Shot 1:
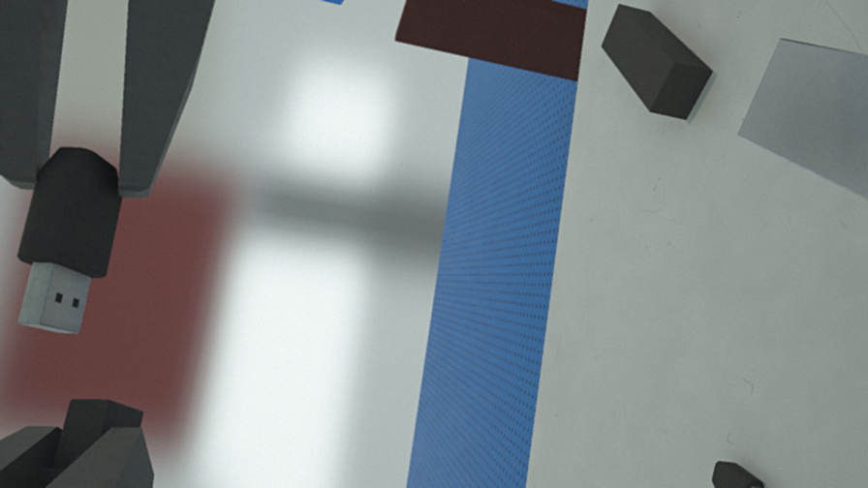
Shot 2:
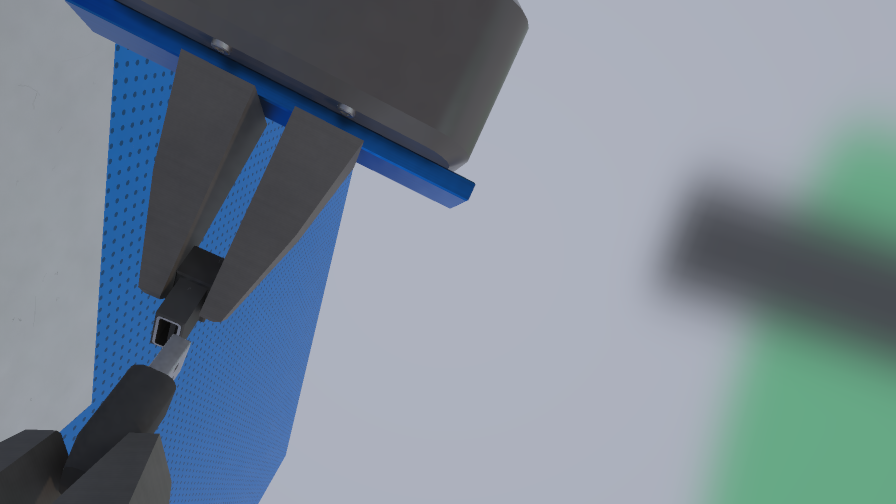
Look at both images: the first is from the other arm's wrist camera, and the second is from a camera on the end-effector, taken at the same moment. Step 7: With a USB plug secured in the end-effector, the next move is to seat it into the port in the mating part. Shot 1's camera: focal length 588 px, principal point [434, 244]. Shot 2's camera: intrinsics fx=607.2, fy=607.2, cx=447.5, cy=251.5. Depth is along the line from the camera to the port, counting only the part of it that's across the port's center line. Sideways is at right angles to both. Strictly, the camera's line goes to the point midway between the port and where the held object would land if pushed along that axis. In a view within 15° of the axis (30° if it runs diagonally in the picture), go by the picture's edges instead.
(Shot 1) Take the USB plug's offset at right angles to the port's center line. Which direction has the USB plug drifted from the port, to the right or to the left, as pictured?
It has drifted to the left.
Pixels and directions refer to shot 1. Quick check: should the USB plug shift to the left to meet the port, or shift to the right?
It should shift to the right.
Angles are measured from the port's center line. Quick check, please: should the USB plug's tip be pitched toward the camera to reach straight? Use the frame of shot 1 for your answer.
Yes
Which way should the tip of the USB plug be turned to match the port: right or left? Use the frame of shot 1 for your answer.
Left
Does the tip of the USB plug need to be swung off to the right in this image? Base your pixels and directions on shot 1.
No.
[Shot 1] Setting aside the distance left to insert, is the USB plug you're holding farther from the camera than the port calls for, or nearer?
Nearer
